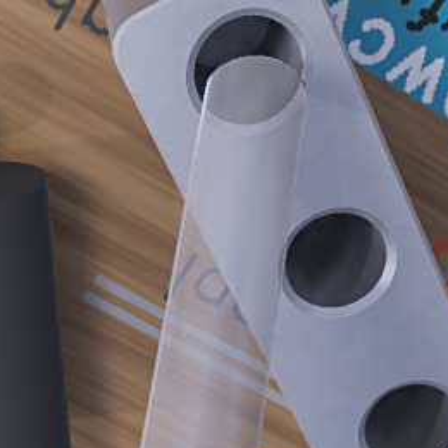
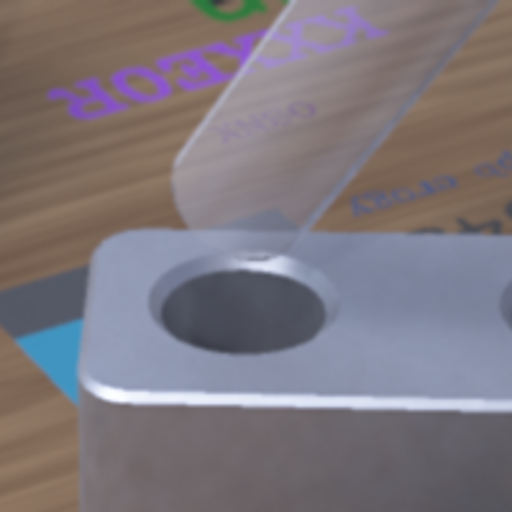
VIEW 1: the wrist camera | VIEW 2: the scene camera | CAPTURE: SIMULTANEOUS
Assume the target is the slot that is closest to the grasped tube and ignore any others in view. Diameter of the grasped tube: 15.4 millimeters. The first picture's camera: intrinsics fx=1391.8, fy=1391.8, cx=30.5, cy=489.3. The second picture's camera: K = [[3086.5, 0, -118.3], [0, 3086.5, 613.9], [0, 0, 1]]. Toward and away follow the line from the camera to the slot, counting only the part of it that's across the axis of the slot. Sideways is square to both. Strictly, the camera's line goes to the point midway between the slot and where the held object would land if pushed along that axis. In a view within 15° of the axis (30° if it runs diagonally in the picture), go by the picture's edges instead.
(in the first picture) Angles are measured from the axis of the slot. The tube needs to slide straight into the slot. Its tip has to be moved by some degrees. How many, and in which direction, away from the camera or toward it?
24 degrees, away from the camera.

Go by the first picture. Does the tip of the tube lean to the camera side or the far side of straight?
It leans to the camera side, by 24°.
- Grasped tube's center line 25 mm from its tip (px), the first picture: [236, 219]
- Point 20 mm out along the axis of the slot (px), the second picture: [247, 136]

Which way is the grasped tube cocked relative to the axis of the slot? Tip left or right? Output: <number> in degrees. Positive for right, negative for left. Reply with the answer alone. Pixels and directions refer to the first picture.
26
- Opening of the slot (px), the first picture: [249, 73]
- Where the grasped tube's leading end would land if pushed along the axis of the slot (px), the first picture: [246, 68]
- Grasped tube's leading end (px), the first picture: [257, 89]
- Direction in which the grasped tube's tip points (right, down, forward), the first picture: [0.19, -0.88, 0.43]
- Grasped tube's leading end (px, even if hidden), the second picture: [237, 200]
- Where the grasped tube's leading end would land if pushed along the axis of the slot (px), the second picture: [234, 302]
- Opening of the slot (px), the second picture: [243, 301]

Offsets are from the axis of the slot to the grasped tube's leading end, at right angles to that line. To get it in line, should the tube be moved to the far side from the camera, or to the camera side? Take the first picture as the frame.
To the far side from the camera, 0.9 mm.

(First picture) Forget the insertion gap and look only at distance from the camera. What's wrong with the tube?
Too close to the camera.
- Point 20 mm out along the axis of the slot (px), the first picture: [267, 107]
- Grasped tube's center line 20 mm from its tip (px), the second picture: [315, 99]
